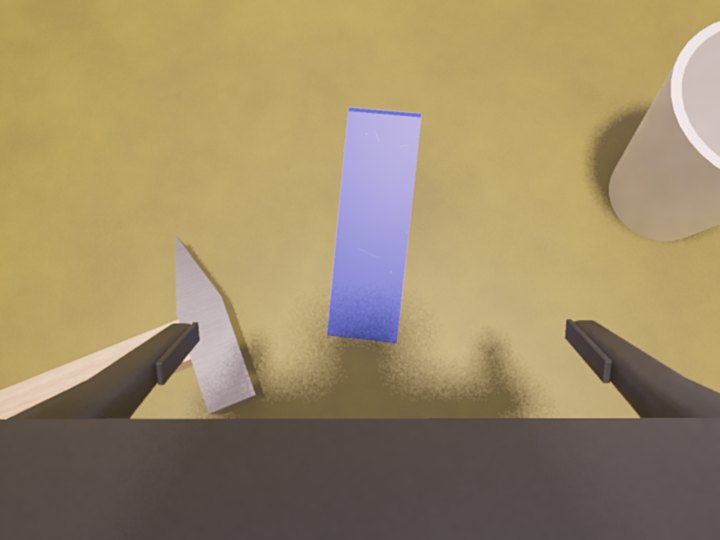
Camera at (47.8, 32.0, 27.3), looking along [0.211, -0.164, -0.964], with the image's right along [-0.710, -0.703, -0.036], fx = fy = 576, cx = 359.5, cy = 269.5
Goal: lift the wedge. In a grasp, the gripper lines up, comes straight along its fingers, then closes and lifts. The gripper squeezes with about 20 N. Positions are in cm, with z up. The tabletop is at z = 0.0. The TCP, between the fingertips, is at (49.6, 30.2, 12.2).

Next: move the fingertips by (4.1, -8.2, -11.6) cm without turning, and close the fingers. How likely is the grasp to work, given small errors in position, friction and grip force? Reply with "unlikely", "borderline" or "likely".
borderline
